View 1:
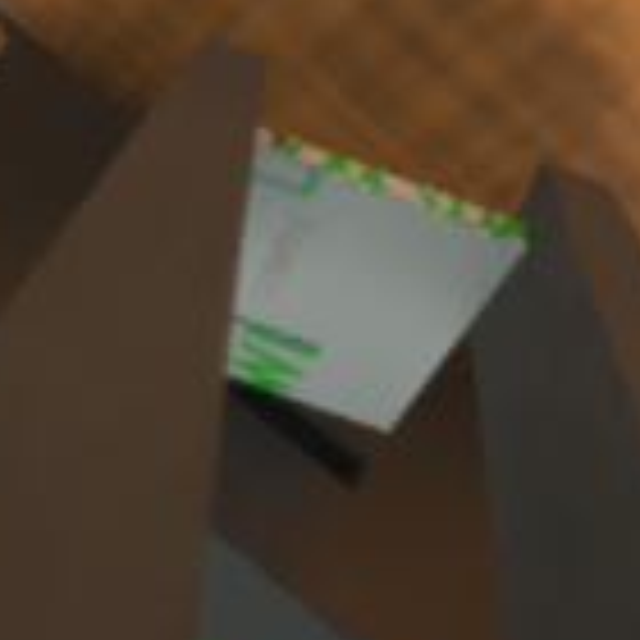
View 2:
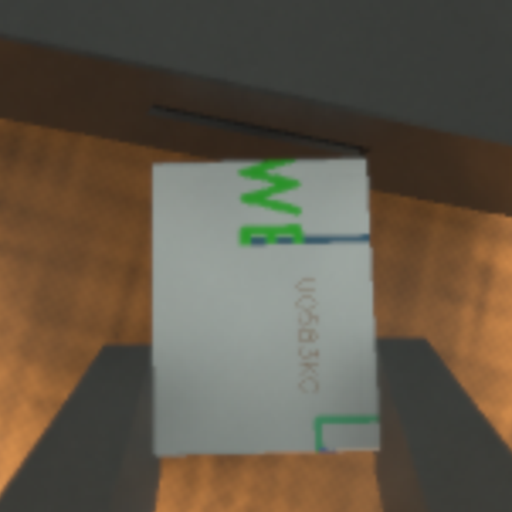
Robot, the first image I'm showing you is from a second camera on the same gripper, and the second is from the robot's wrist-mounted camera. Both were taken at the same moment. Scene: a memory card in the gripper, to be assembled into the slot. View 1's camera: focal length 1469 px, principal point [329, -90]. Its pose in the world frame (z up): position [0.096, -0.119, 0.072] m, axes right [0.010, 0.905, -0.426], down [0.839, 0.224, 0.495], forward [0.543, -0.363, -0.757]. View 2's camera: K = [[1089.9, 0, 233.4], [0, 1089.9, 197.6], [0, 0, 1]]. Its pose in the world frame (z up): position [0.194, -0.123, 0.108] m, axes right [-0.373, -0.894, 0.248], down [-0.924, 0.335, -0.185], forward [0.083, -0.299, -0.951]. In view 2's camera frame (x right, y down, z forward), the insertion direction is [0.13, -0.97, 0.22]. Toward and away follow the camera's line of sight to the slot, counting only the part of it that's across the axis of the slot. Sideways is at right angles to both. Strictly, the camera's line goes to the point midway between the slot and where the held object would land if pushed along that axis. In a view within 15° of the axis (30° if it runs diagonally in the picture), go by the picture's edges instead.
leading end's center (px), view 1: [268, 380]
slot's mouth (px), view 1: [256, 389]
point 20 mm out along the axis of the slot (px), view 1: [353, 297]
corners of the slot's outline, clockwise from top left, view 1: [161, 296], [365, 460], [352, 485], [145, 318]
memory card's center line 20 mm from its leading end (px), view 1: [338, 264]
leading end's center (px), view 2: [258, 162]
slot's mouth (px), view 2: [260, 131]
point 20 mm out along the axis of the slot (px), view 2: [238, 303]
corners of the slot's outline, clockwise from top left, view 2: [157, 106], [366, 149], [357, 154], [152, 113]
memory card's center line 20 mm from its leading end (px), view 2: [263, 340]
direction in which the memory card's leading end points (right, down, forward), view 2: [-0.02, -0.98, 0.20]
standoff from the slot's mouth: 4 mm
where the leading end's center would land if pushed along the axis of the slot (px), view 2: [263, 129]
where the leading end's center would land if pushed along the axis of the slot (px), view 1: [251, 396]

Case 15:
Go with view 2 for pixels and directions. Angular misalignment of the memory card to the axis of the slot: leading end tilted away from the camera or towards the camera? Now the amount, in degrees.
1° towards

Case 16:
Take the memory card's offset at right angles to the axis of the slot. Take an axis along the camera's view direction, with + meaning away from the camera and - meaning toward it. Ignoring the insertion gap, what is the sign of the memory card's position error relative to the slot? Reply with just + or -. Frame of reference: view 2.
-

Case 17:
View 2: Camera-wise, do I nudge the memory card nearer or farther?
farther

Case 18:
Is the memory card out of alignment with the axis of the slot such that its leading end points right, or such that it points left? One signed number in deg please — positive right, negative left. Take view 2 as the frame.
-9

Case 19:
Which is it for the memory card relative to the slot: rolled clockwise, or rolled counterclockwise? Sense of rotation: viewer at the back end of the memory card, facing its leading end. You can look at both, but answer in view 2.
counterclockwise

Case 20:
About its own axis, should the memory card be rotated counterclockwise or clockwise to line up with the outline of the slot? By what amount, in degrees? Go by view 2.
16° clockwise
